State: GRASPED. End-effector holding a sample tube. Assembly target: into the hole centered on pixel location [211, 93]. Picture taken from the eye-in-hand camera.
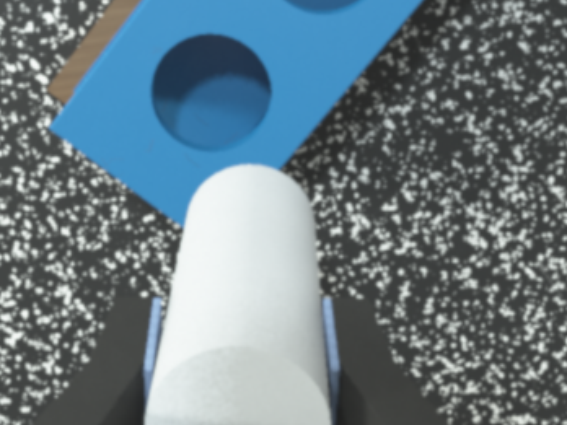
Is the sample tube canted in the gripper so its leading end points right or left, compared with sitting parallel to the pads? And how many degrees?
Right, 2 deg

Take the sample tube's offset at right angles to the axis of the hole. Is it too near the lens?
No

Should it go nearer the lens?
Yes
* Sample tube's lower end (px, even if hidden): (250, 224)
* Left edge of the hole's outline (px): (151, 85)
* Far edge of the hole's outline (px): (204, 151)
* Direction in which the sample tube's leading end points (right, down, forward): [0.01, -0.36, 0.93]
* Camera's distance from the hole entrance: 24.9 cm
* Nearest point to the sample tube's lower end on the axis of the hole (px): (198, 153)
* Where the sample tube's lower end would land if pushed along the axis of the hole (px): (255, 154)
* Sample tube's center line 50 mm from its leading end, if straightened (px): (242, 349)
